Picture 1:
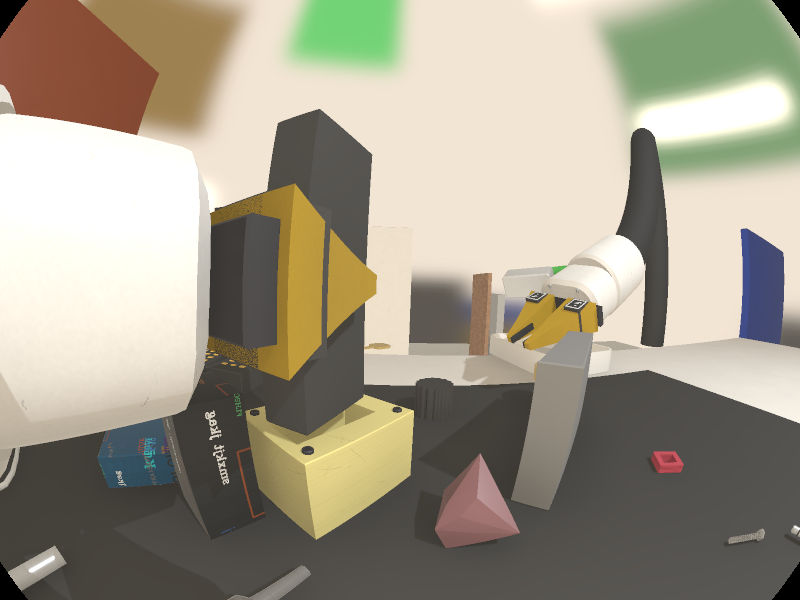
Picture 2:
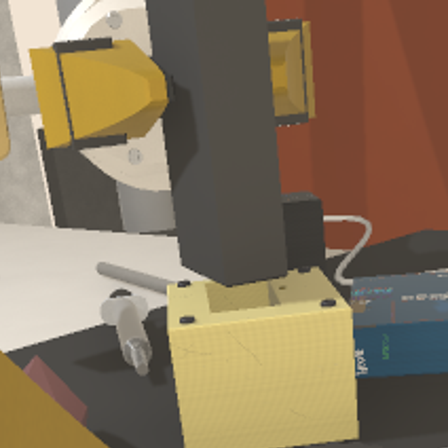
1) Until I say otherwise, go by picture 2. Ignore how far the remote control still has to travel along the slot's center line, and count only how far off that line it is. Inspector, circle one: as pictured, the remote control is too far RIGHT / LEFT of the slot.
Left
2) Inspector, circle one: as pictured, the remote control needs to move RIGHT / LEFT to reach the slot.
Right
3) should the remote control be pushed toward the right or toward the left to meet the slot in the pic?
toward the right
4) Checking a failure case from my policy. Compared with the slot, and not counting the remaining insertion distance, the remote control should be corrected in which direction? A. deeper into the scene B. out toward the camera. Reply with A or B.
B
